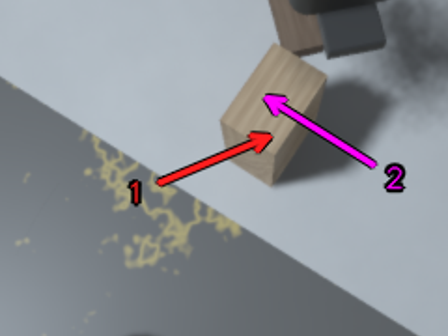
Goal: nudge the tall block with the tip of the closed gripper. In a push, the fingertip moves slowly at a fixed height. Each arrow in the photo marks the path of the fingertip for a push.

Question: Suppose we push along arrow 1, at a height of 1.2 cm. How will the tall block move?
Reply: It slides along with almost no turn.
